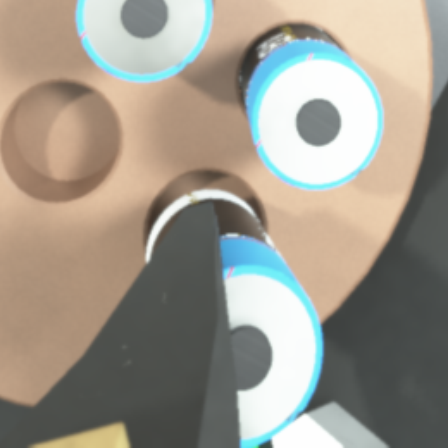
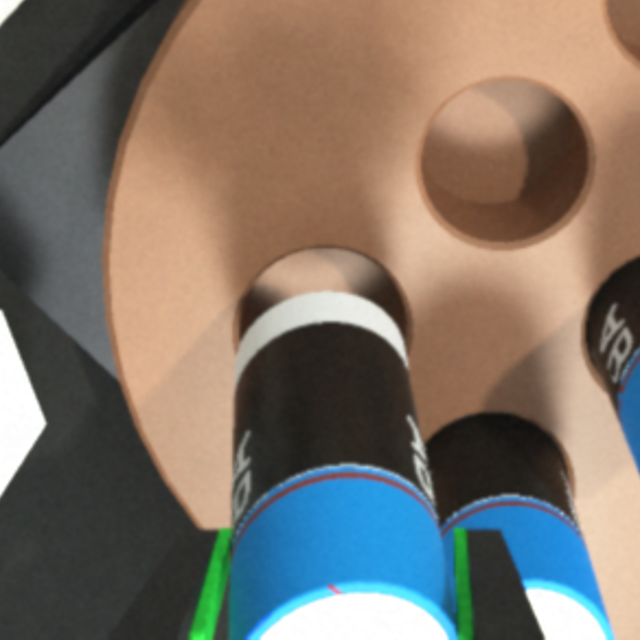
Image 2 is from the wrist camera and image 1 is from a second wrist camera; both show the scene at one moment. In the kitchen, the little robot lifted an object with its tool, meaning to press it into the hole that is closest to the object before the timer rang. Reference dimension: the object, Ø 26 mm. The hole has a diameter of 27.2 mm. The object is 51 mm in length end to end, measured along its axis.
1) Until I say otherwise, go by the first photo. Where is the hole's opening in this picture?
(205, 232)
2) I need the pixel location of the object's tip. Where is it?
(205, 252)
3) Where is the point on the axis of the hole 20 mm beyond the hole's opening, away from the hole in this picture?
(207, 273)
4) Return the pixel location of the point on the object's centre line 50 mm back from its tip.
(243, 355)
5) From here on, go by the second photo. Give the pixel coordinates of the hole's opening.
(323, 331)
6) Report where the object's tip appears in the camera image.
(320, 364)
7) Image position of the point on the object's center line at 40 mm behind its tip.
(340, 599)
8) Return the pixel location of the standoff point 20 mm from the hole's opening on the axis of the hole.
(321, 407)
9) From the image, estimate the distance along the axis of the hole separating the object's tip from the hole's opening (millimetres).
9.6 mm
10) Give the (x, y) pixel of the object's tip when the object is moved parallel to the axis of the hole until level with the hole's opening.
(321, 330)
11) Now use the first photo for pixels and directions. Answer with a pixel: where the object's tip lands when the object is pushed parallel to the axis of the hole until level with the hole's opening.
(205, 234)
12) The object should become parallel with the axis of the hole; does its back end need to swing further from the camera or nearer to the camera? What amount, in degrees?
Further, 5.8°
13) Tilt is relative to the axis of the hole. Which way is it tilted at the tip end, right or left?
left
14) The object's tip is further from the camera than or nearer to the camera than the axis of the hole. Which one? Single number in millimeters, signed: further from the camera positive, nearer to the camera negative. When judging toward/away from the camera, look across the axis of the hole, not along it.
+0.3
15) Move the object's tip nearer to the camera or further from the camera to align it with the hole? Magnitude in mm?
Nearer, 0.3 mm
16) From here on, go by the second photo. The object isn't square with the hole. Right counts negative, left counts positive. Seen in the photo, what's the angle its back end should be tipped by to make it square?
4.4°
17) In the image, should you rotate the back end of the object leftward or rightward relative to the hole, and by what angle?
Leftward, 4.4°
